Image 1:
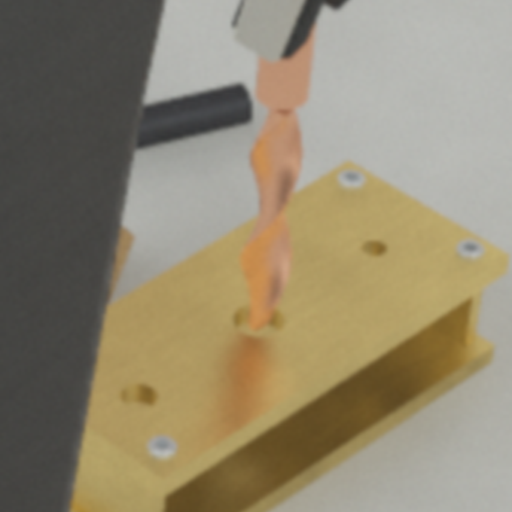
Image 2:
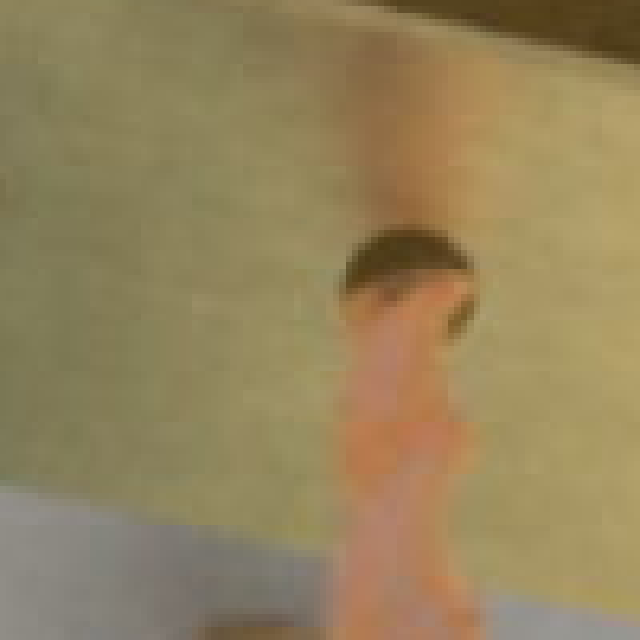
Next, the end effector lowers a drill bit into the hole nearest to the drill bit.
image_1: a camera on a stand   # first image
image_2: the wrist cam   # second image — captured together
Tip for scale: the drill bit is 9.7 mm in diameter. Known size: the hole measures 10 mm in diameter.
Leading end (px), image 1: [260, 314]
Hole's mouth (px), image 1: [259, 320]
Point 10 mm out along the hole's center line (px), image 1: [263, 280]
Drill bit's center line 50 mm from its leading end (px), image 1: [280, 104]
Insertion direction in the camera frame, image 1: [0.05, 0.76, 0.65]
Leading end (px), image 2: [409, 298]
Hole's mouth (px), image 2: [409, 291]
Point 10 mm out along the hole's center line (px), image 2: [408, 349]
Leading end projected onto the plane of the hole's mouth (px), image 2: [409, 290]
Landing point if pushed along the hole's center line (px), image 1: [259, 320]

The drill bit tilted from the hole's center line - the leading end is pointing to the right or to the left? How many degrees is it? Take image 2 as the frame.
0°

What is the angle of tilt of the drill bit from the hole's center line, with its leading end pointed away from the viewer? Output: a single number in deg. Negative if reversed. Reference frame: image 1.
0
